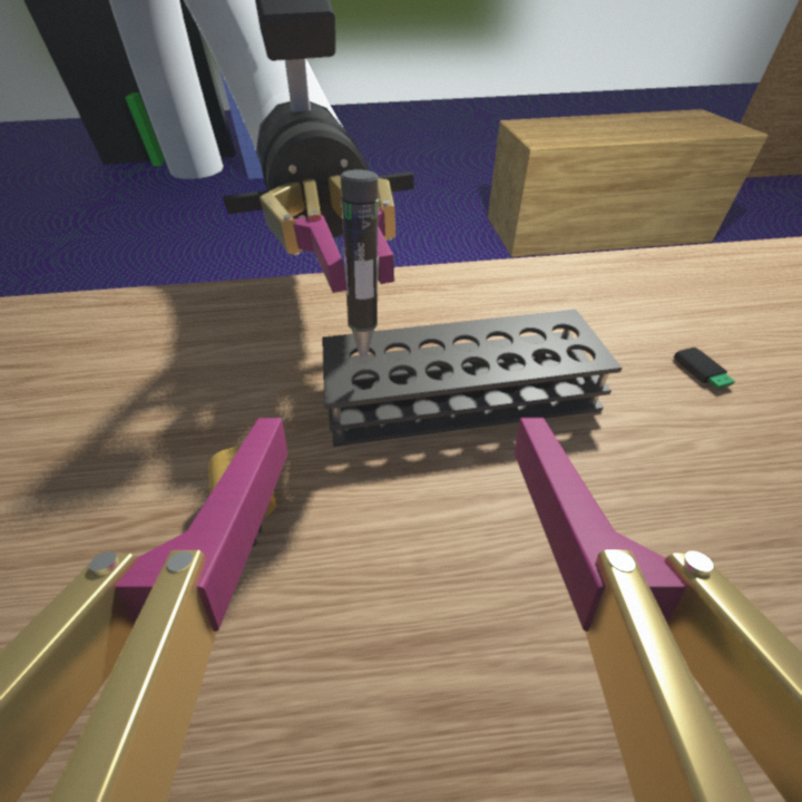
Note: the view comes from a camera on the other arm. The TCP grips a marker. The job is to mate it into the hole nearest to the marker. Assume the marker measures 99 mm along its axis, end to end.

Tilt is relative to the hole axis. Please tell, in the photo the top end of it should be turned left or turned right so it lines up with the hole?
left

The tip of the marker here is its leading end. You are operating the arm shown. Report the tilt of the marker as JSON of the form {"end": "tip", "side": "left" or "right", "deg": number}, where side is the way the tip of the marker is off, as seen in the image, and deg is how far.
{"end": "tip", "side": "left", "deg": 4}

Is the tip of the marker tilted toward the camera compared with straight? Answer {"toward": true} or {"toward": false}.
{"toward": true}

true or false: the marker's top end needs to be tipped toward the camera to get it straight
true

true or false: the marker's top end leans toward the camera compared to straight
false
